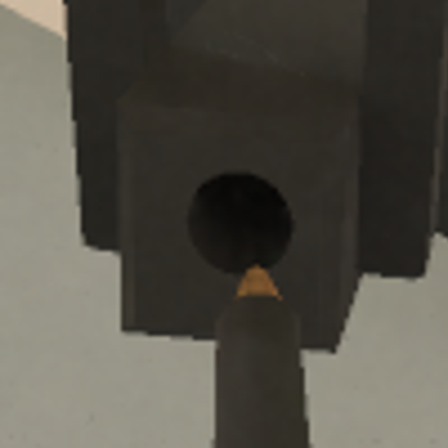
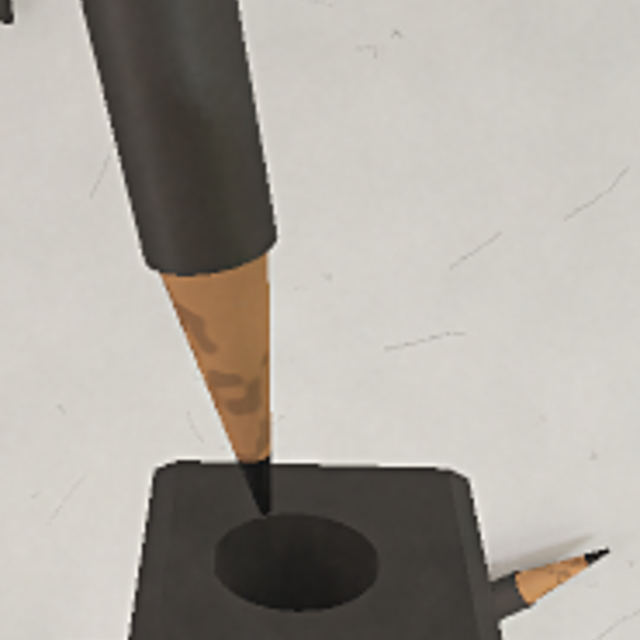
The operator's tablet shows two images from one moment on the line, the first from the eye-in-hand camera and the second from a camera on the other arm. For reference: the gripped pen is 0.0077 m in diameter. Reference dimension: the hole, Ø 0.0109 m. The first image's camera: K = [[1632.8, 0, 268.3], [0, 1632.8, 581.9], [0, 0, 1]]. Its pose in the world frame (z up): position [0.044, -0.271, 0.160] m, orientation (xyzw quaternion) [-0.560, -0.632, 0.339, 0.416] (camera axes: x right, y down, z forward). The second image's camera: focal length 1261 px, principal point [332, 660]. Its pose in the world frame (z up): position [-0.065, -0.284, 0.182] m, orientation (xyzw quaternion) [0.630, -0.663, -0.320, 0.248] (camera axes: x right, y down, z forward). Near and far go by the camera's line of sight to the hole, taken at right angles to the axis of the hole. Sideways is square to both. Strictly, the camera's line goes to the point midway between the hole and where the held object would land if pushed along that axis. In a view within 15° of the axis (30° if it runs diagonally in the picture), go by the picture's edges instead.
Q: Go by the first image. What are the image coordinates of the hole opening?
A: [239, 224]

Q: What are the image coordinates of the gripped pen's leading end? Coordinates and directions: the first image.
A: [256, 262]

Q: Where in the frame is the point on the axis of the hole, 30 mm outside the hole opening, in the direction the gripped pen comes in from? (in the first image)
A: [175, 344]

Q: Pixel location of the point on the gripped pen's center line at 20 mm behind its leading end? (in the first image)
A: [258, 339]

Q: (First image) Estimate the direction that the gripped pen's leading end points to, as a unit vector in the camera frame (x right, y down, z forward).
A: [-0.02, -0.52, 0.85]

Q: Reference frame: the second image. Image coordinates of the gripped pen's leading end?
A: [265, 511]

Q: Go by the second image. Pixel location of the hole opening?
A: [296, 560]

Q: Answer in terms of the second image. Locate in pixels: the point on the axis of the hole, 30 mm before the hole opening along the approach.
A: [316, 64]

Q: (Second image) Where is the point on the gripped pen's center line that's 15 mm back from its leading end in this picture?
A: [221, 298]

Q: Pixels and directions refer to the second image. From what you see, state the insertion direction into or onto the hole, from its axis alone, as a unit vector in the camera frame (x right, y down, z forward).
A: [-0.05, 0.77, 0.64]

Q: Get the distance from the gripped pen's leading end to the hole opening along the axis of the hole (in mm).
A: 1.6 mm

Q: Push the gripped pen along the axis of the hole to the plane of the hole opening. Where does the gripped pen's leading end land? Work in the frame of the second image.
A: [265, 531]

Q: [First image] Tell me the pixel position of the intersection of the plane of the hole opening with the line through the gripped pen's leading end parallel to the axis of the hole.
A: [258, 256]

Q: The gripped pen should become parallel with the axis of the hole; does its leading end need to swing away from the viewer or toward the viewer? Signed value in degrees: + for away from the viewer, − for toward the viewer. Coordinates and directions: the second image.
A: -1.3

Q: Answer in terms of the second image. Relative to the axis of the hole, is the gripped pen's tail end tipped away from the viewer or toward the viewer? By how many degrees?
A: toward, 1.3°

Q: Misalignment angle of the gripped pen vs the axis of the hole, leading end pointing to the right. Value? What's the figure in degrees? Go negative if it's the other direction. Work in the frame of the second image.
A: 10.7

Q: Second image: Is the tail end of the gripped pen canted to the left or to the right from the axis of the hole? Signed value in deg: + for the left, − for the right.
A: 10.7

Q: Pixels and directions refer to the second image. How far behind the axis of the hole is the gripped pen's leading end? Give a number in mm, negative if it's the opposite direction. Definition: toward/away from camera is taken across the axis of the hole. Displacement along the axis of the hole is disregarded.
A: 3.2

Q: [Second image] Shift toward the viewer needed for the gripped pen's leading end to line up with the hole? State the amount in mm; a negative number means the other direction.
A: 3.2

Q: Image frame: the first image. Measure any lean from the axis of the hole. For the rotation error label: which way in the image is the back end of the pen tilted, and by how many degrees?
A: Right, 9.3°

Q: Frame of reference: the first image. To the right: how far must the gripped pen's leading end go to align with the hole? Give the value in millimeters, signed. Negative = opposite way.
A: -3.2

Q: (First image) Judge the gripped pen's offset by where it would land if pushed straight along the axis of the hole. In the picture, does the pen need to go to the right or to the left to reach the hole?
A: It needs to go to the left.

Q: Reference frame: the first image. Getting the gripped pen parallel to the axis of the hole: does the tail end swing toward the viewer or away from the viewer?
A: away

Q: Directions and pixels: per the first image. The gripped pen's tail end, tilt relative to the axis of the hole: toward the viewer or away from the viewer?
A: toward
